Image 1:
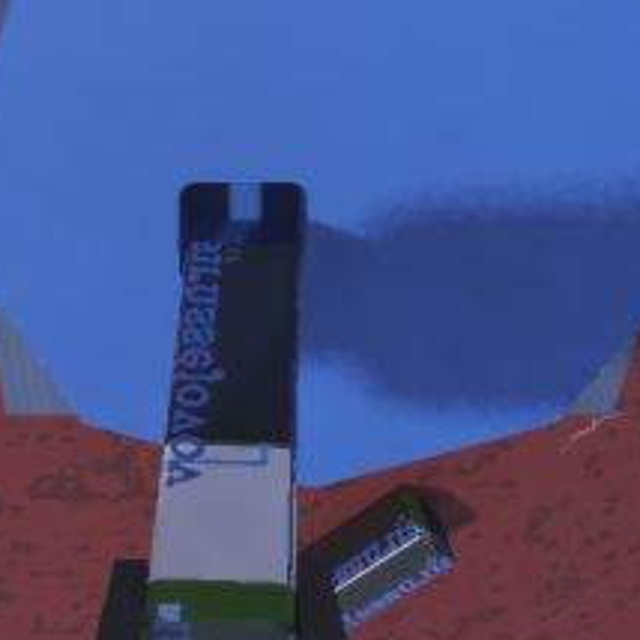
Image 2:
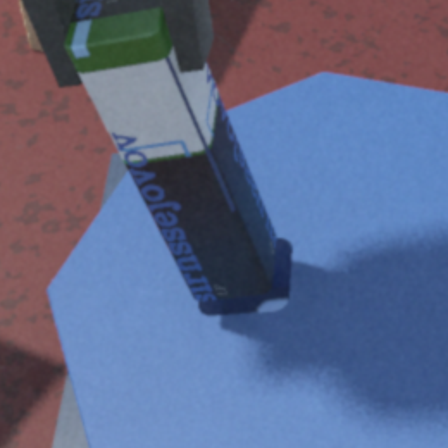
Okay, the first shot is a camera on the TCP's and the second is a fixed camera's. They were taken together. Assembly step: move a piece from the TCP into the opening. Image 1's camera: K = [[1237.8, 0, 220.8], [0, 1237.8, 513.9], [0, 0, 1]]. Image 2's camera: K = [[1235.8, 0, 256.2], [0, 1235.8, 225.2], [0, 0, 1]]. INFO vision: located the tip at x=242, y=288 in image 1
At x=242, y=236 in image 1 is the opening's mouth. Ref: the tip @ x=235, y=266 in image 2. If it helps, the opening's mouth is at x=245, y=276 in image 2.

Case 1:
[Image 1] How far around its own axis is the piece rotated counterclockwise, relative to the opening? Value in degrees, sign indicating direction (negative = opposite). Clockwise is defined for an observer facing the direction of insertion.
0
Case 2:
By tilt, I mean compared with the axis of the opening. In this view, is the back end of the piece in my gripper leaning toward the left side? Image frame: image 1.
Yes
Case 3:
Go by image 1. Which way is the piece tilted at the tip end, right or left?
Right
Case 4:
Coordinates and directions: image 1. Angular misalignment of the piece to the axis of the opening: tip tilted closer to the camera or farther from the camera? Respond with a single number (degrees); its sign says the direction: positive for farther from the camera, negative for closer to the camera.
1
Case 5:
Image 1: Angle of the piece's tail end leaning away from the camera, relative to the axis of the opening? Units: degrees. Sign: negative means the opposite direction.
-1
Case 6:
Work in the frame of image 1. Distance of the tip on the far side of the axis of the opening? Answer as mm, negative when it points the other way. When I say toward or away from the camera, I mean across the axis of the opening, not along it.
3.9
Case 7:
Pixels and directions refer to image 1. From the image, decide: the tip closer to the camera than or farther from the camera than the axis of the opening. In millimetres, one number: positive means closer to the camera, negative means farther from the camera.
-3.9
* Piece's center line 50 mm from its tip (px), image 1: x=227, y=519
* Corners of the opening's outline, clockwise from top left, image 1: x=176, y=181, x=309, y=181, x=302, y=286, x=179, y=286
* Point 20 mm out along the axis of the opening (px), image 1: x=243, y=316
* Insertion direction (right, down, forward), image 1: [0.00, -0.76, 0.65]
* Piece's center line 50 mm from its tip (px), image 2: x=161, y=103
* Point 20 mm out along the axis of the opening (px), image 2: x=224, y=219
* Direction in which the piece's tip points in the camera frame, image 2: [0.27, 0.65, 0.71]
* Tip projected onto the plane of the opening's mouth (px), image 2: x=244, y=289
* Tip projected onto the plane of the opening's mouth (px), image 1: x=241, y=255
